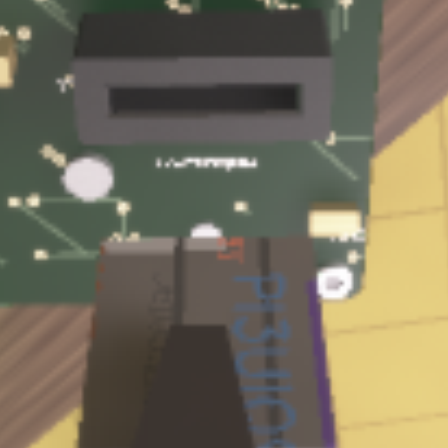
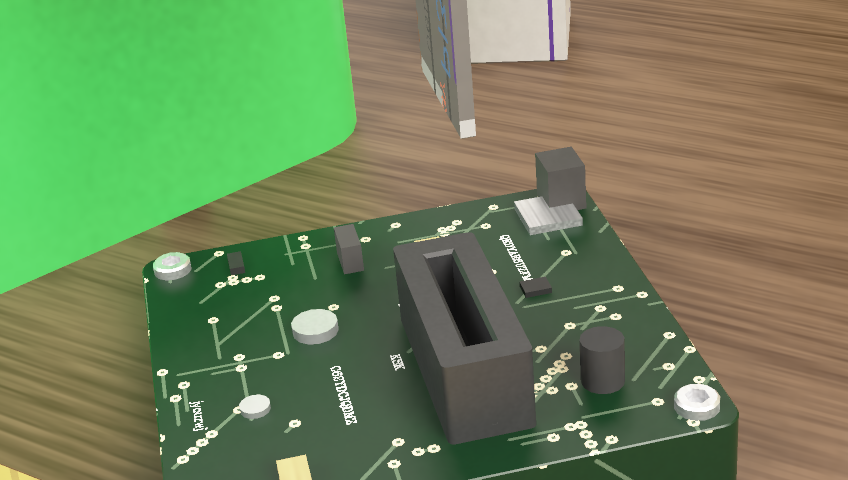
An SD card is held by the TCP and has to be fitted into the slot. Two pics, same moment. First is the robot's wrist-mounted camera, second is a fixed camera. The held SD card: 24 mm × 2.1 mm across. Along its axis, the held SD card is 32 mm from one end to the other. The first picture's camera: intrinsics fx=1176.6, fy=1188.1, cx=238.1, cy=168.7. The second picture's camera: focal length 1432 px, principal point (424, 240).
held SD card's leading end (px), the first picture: (207, 243)
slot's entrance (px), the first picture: (203, 101)
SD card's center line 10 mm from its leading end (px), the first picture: (207, 301)
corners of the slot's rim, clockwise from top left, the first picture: (107, 89), (298, 87), (297, 112), (109, 115)
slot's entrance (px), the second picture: (458, 295)
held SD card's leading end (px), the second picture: (447, 102)
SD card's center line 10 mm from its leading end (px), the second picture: (442, 35)
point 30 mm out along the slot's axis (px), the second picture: (443, 117)
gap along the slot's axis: 32.4 mm
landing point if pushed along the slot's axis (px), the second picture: (463, 296)
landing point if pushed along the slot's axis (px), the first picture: (207, 96)

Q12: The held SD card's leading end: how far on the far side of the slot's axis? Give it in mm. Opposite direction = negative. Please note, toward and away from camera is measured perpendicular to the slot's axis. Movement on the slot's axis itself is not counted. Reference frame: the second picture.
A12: -0.4
